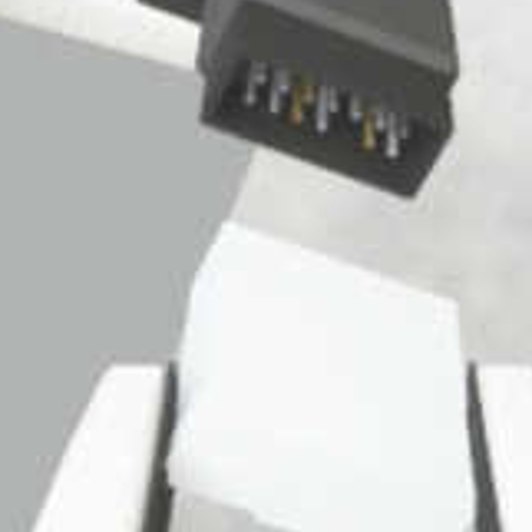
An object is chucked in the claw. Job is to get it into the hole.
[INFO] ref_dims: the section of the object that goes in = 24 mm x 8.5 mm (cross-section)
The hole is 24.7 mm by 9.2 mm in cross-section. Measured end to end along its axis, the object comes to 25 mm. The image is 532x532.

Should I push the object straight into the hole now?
Yes. It's lined up and straight, so slide it straight in.
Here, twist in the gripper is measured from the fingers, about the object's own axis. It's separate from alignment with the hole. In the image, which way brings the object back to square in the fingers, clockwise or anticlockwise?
anticlockwise
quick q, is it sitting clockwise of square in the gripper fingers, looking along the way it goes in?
yes
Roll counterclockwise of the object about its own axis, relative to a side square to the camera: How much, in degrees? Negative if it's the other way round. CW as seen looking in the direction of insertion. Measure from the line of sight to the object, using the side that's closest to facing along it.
-23
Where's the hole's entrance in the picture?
(327, 124)
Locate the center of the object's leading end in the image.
(324, 291)
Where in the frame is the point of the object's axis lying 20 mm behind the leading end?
(321, 448)
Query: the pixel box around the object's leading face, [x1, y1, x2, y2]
[192, 218, 455, 360]
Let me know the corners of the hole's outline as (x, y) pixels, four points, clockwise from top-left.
(242, 54), (442, 130), (407, 190), (211, 118)
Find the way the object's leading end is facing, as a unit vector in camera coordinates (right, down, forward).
[0.01, -0.50, 0.87]
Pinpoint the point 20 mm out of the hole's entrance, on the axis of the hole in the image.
(326, 234)
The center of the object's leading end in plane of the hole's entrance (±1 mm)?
no
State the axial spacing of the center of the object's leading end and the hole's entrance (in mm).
28 mm
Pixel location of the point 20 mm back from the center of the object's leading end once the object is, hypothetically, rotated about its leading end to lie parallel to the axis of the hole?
(322, 448)
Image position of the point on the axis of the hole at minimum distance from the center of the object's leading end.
(325, 289)
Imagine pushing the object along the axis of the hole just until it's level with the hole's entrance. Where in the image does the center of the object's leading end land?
(326, 126)
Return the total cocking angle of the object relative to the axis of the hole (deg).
0°
